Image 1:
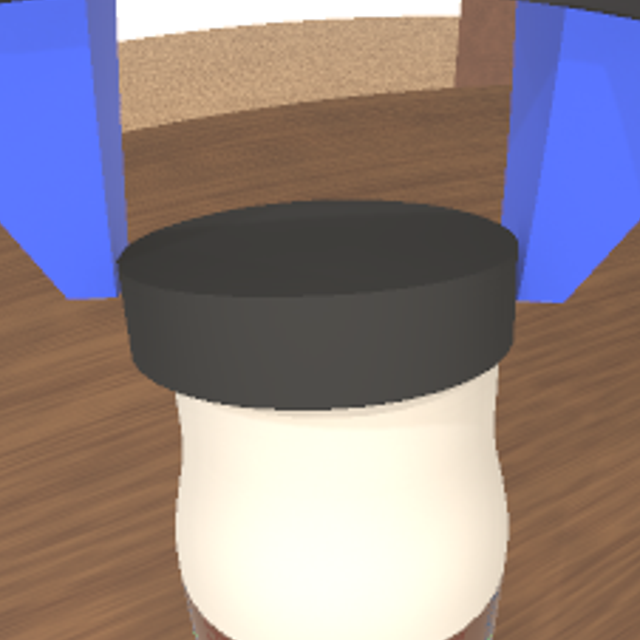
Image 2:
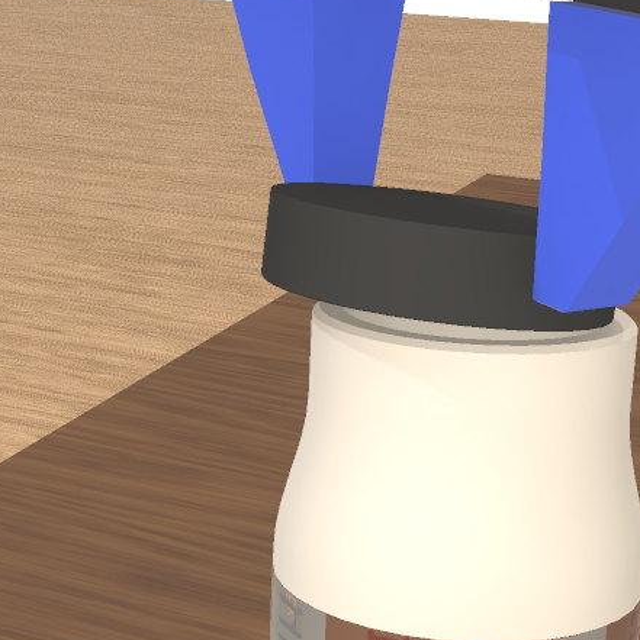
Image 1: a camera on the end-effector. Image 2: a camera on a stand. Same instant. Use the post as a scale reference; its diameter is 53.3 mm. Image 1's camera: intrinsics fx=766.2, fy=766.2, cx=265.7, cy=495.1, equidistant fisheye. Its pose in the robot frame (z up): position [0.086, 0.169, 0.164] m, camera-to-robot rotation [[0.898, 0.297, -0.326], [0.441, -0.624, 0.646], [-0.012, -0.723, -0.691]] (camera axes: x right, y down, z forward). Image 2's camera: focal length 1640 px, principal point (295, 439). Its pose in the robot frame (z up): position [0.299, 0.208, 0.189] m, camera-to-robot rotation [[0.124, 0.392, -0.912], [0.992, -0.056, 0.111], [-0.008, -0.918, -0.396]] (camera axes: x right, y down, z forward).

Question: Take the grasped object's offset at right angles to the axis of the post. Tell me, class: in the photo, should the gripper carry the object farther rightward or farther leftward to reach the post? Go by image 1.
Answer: It should carry it farther rightward.
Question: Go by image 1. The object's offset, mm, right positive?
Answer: -1.8 mm
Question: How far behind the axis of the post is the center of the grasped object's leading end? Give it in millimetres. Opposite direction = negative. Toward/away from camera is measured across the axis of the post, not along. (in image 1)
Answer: -6.6
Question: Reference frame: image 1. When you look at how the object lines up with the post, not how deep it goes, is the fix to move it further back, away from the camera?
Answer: Yes
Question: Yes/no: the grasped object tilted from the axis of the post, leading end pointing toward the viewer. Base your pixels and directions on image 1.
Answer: yes
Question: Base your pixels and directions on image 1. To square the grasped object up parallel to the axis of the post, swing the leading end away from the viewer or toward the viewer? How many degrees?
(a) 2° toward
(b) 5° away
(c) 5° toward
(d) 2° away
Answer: b
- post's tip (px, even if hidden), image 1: (333, 324)
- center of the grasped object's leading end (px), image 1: (321, 327)
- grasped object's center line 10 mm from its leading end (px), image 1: (318, 263)
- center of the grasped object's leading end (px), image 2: (436, 294)
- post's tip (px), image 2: (474, 310)
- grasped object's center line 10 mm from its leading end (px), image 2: (444, 234)
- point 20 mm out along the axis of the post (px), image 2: (482, 188)
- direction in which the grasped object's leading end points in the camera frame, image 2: [-0.12, 0.96, 0.24]
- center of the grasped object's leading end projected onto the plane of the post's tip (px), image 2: (435, 311)
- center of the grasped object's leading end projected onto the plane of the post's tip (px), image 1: (322, 342)
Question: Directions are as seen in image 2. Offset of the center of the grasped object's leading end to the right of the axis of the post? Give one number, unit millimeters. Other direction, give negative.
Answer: -6.3
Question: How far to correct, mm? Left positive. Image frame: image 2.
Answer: -6.3 mm
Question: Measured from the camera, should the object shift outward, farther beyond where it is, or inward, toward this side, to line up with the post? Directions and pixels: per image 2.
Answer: Outward
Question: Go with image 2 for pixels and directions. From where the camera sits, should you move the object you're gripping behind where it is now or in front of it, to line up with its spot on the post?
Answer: Behind
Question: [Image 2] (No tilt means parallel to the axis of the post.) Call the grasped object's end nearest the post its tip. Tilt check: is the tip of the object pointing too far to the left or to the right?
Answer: left
